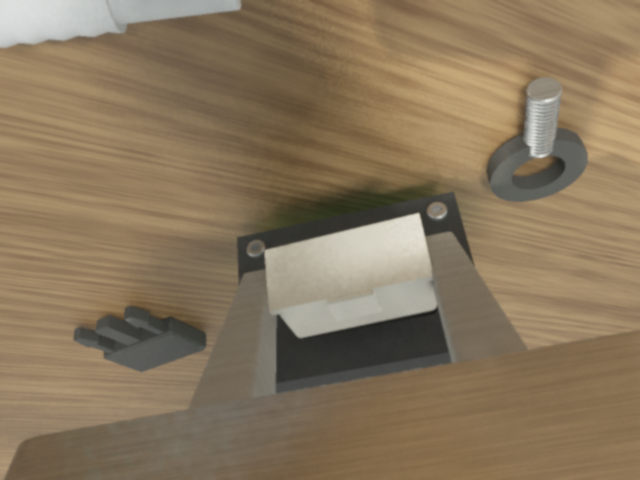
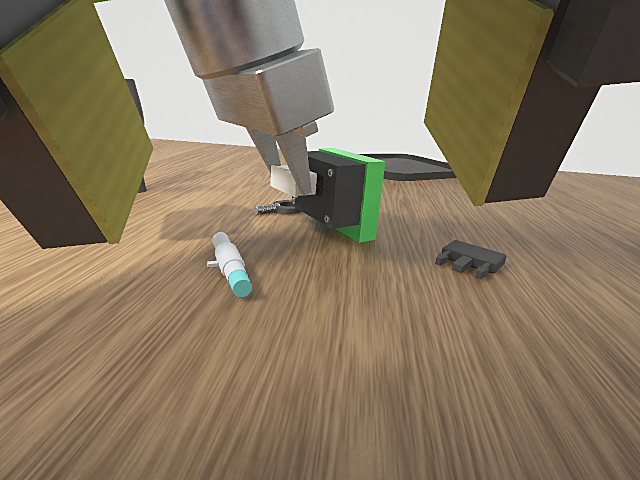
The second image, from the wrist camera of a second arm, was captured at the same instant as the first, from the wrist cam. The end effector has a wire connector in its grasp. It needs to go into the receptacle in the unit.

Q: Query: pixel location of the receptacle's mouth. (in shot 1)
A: (363, 298)
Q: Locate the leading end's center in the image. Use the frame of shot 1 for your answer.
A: (361, 296)
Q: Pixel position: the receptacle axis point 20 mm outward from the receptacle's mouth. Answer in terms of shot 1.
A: (349, 258)
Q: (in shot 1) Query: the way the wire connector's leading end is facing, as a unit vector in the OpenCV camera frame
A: [0.26, 0.49, 0.83]
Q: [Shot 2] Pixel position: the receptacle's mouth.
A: (310, 181)
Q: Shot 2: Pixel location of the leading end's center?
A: (303, 179)
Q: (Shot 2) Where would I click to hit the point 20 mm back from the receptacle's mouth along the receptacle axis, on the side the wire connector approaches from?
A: (285, 183)
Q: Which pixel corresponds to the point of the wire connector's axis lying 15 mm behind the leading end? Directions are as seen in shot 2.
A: (285, 180)
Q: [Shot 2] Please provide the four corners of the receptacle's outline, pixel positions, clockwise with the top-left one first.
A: (299, 167), (323, 176), (322, 197), (299, 186)
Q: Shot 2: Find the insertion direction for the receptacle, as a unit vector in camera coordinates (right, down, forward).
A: [0.86, -0.14, 0.50]
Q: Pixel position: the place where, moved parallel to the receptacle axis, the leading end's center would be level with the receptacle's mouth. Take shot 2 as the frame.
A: (310, 178)
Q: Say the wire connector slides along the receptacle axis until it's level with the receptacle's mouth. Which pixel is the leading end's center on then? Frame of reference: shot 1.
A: (365, 306)
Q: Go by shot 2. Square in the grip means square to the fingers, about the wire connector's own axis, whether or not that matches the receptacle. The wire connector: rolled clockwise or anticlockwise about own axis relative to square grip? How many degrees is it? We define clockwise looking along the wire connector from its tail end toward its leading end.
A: 0°
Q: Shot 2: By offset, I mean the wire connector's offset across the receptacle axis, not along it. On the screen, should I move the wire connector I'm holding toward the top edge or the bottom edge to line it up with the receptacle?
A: bottom
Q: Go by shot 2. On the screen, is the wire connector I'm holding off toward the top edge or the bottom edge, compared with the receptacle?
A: top
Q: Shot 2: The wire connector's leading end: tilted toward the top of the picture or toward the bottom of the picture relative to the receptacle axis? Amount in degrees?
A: 0°
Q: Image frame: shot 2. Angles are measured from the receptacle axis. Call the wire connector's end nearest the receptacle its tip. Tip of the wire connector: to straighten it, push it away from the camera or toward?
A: Toward
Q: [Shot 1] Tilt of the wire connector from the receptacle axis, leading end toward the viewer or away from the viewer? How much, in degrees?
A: 0°
